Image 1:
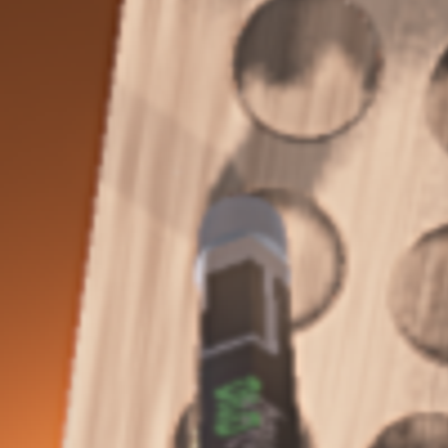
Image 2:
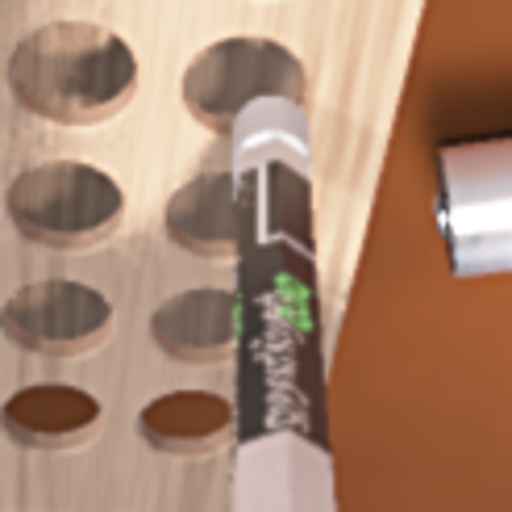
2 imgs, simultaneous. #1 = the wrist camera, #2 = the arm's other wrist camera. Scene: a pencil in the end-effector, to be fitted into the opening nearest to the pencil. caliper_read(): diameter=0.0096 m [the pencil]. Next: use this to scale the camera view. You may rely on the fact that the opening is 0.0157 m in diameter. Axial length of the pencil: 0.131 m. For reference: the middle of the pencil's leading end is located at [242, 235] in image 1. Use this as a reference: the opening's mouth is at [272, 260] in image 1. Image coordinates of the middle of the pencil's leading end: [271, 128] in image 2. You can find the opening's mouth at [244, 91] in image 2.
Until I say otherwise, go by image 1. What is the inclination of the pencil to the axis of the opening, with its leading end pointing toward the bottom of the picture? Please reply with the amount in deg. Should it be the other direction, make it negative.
-15
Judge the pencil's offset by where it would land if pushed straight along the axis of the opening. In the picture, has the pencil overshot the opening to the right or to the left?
It has overshot to the left.
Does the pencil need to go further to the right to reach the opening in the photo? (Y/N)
Y
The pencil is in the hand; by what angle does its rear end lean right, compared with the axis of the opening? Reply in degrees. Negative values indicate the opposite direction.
3
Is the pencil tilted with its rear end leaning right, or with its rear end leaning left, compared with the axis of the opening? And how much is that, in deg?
Right, 3 degrees
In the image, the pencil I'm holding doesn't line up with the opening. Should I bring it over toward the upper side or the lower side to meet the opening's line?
lower
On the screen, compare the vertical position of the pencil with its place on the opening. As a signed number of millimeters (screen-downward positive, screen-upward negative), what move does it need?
+3.1 mm
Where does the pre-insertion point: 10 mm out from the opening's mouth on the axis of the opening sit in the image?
[268, 269]
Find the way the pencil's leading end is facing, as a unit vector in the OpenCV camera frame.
[-0.03, -0.47, 0.88]
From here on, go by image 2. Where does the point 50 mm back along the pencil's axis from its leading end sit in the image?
[276, 329]
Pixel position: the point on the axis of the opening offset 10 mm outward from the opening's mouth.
[249, 142]
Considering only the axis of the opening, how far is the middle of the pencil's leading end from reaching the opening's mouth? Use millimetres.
3.8 mm
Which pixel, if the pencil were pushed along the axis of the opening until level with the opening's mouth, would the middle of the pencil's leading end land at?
[268, 109]
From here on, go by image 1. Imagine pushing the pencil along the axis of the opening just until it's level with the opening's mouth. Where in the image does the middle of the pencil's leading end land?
[244, 232]
